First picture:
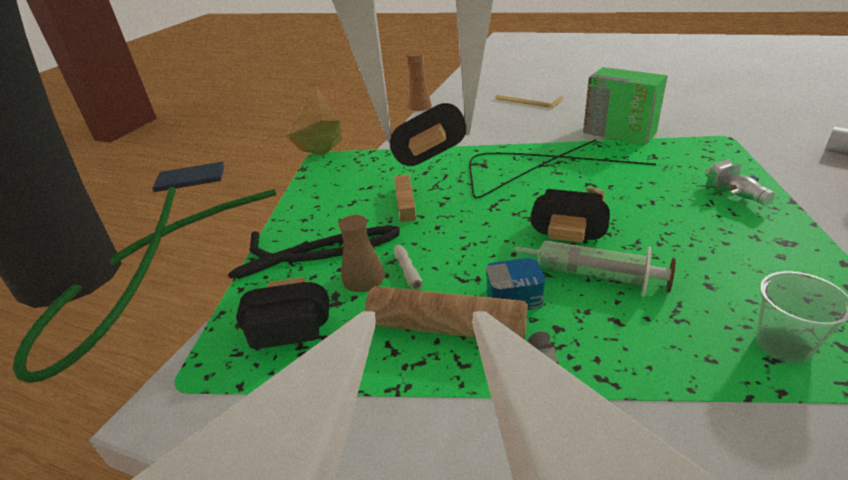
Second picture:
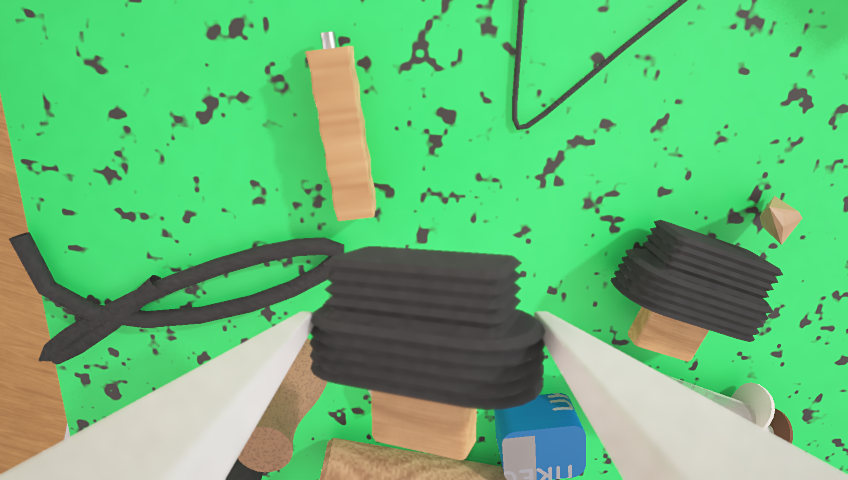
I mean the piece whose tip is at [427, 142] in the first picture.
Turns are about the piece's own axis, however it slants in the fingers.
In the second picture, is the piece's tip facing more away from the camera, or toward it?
Away

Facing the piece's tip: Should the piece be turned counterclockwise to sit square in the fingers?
No
